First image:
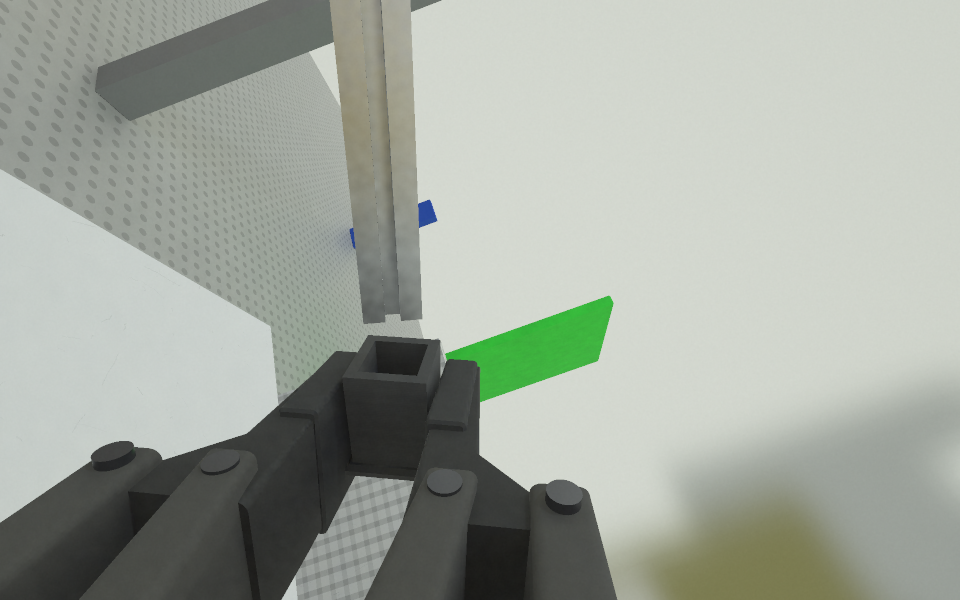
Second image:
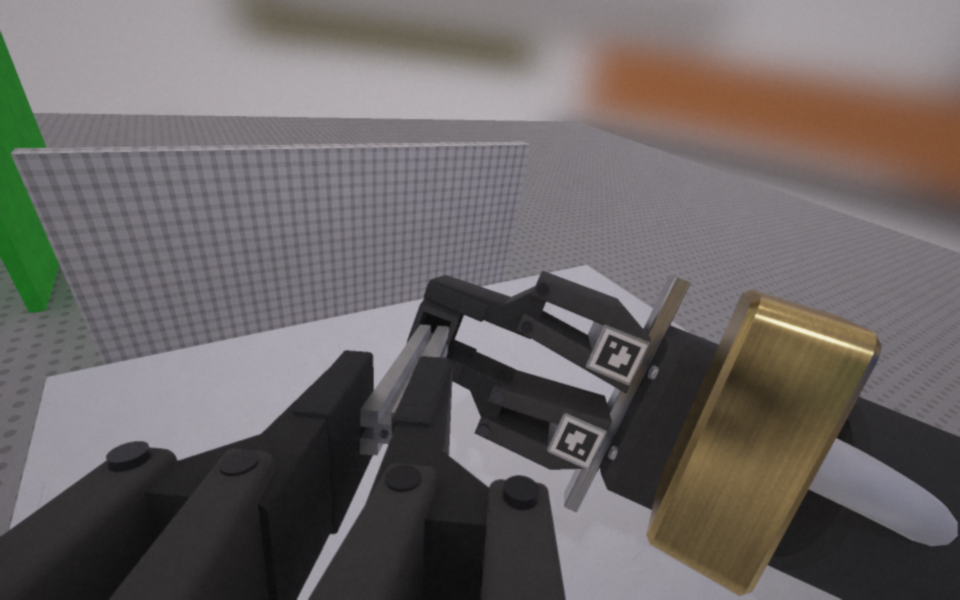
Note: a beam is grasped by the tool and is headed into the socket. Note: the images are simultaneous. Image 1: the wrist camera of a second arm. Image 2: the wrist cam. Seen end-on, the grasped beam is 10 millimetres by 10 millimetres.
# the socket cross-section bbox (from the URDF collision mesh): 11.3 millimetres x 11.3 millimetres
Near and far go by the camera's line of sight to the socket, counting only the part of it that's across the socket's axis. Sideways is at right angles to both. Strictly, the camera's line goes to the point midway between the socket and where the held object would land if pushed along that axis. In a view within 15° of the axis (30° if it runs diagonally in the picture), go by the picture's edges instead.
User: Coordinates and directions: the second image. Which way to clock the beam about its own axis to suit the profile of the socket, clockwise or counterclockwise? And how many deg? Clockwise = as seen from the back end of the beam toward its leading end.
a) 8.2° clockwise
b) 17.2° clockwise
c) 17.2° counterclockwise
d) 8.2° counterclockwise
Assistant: b
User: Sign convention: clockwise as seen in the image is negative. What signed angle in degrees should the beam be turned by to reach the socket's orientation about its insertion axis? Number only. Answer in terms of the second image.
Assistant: -17.2
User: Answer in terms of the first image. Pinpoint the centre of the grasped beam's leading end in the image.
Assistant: [392, 308]
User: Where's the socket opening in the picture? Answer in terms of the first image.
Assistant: [394, 357]
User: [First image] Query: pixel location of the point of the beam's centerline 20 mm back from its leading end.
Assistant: [384, 198]
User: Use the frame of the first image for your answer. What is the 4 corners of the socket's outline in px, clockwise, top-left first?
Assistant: [375, 340], [428, 344], [417, 375], [357, 371]
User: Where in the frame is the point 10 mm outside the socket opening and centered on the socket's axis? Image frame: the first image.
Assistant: [392, 312]
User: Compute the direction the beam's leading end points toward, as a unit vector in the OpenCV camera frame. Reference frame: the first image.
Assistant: [-0.02, 0.90, 0.44]
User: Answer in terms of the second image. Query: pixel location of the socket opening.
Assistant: [432, 330]
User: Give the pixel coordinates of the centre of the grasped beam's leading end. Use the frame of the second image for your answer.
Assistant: [433, 339]
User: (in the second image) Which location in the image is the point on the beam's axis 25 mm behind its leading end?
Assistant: [420, 364]
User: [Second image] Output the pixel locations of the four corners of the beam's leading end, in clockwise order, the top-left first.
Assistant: [420, 324], [448, 326], [447, 353], [419, 351]
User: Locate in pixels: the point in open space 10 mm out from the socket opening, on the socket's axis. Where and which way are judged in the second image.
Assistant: [428, 337]
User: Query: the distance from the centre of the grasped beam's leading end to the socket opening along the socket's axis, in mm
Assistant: 12
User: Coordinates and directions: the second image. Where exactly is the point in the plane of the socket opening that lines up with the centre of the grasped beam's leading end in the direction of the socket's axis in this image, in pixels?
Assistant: [438, 330]
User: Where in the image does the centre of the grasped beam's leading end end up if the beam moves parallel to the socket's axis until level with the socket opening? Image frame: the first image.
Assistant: [395, 363]
